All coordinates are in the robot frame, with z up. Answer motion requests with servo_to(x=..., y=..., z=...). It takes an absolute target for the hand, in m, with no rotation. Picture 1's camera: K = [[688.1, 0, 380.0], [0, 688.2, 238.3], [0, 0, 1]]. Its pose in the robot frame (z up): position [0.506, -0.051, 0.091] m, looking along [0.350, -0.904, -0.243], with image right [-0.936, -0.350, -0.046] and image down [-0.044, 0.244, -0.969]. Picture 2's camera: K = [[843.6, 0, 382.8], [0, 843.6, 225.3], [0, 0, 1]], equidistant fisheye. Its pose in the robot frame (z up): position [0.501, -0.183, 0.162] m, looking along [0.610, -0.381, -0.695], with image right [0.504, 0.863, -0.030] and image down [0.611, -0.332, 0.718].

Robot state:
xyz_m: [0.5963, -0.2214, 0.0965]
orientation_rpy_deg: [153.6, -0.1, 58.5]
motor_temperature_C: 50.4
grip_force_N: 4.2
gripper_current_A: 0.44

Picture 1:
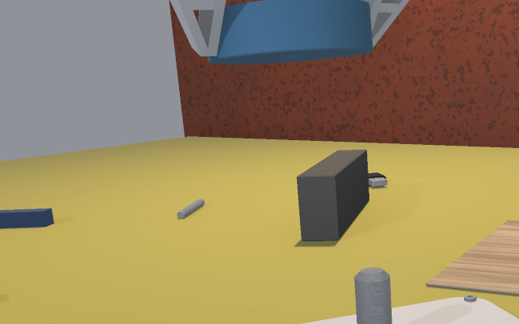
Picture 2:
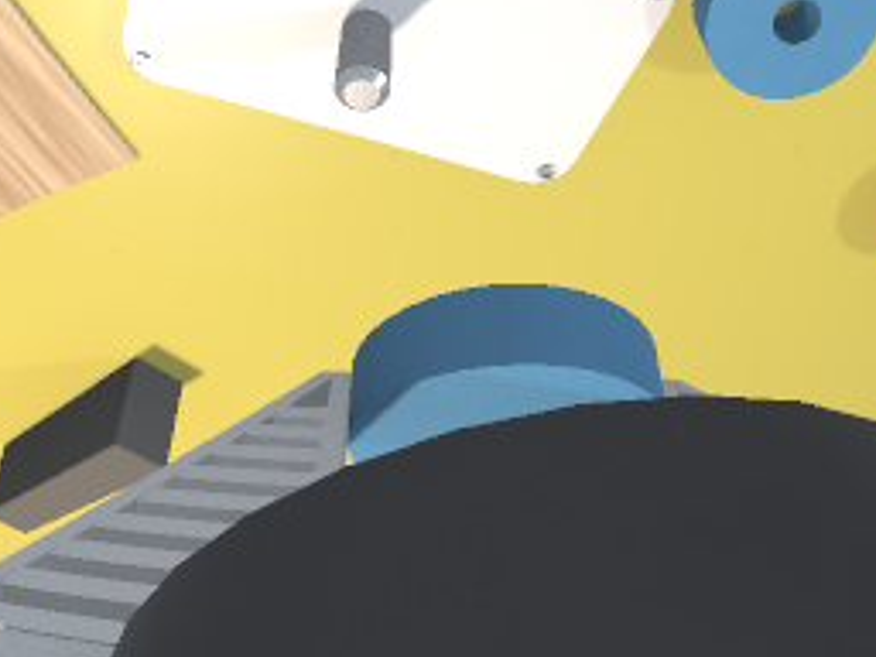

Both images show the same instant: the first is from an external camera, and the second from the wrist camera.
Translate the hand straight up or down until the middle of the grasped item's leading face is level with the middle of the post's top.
servo_to(x=0.5963, y=-0.2214, z=0.0317)
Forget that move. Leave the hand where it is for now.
servo_to(x=0.5963, y=-0.2214, z=0.0965)
